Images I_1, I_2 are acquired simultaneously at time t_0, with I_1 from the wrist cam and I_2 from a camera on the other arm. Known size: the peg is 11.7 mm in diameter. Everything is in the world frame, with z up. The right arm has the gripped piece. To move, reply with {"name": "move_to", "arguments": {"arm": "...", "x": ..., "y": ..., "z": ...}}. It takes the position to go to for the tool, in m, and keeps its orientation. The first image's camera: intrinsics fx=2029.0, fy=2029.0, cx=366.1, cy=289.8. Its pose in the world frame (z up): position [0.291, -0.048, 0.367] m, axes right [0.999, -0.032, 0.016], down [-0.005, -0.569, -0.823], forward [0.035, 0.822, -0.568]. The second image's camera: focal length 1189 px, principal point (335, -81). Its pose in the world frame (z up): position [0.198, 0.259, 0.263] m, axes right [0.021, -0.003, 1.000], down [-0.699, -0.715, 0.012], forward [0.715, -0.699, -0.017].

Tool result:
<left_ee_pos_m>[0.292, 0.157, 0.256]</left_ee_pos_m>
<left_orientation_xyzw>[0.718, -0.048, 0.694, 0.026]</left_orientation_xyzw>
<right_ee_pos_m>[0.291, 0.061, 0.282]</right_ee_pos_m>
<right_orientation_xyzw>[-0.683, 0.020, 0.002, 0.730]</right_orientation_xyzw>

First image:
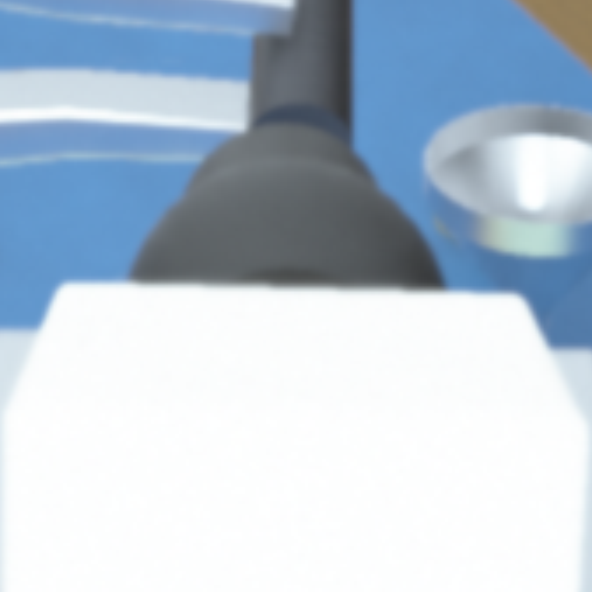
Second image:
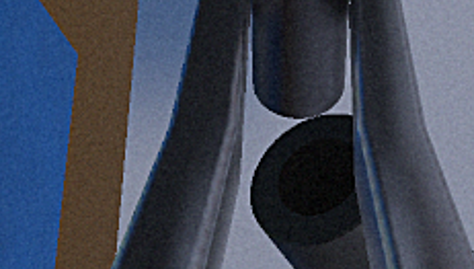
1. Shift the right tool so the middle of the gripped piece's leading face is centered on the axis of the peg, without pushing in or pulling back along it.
{"name": "move_to", "arguments": {"arm": "right", "x": 0.292, "y": 0.061, "z": 0.279}}
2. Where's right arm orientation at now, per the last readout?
[-0.683, 0.020, 0.002, 0.730]
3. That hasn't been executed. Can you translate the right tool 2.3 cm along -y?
{"name": "move_to", "arguments": {"arm": "right", "x": 0.291, "y": 0.038, "z": 0.282}}
